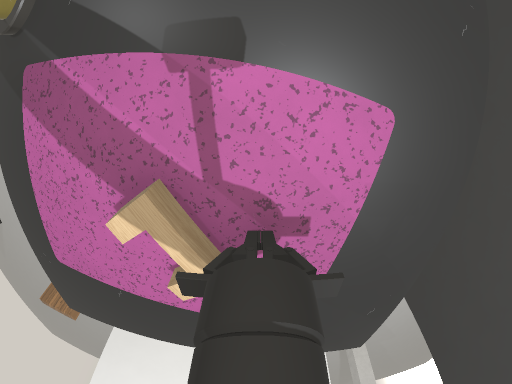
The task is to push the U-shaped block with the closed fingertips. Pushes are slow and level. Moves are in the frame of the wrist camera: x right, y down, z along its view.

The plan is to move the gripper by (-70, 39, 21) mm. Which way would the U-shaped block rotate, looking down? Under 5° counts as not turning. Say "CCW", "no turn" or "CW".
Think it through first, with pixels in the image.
The push goes from (260, 234) to (192, 265).
In the image, it goes mostly left.
The center of mass is at (174, 245). Projected to the push's height, it's at (177, 240).
The push's line passes below the center of mass.
Pushing left, below the center of mass, turns it clockwise.
Answer: CW

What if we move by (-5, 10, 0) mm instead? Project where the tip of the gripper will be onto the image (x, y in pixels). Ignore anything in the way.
(254, 245)

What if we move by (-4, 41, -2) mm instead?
(256, 278)
